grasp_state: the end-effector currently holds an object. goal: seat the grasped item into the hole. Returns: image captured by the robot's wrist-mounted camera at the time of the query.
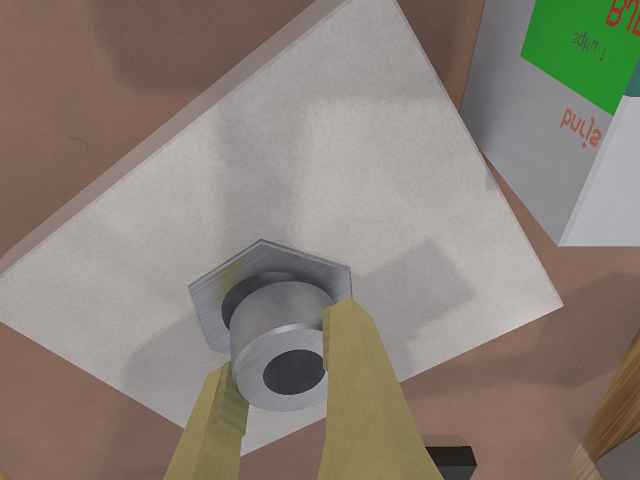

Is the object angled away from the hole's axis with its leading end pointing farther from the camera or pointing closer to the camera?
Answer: Farther

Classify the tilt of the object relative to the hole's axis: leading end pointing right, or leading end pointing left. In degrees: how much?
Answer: Left, 8 degrees

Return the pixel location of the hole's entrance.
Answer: (276, 313)

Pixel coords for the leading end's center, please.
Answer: (284, 325)

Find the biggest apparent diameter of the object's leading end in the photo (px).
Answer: 110 px

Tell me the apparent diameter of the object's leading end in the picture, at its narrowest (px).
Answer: 81 px

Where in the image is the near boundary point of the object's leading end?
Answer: (285, 281)

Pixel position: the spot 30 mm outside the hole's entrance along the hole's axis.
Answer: (273, 423)

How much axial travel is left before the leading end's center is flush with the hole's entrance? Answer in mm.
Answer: 3.7 mm

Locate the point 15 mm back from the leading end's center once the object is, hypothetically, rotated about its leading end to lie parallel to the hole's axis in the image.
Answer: (284, 376)

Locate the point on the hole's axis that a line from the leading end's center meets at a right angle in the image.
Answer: (276, 324)

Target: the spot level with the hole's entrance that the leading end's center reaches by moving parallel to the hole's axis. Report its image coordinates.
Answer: (284, 314)
